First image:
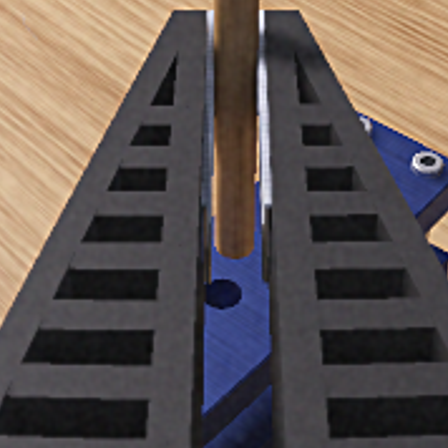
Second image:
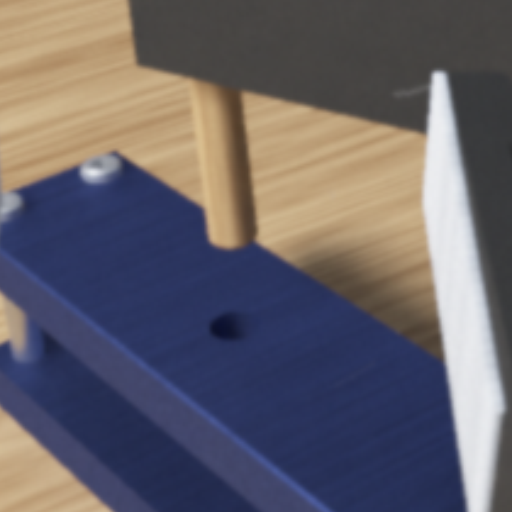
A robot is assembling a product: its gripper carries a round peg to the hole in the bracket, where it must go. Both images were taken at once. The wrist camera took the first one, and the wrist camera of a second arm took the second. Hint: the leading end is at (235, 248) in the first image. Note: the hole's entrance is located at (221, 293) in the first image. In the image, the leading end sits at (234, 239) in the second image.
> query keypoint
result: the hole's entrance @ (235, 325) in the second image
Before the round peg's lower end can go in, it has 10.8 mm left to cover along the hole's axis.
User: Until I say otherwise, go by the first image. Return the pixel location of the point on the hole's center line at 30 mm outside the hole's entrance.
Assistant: (219, 151)
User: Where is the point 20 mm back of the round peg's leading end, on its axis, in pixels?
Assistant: (235, 147)
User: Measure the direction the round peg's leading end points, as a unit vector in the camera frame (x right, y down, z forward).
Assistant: [-0.02, 0.80, 0.60]
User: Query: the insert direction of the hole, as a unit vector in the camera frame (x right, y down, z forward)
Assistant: [-0.01, 0.79, 0.61]
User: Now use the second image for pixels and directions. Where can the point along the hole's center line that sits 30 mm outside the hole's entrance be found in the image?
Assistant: (209, 103)
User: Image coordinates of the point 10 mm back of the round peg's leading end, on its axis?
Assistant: (225, 165)
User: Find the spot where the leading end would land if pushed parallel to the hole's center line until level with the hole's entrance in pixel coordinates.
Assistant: (243, 316)
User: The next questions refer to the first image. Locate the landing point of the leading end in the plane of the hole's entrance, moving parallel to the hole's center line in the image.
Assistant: (235, 295)
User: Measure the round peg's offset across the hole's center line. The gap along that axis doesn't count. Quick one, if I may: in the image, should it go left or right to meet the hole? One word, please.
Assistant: left
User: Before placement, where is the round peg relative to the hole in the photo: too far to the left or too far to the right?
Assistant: It's too far to the right.
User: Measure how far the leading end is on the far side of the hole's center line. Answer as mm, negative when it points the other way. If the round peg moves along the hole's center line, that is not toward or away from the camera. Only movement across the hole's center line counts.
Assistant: 0
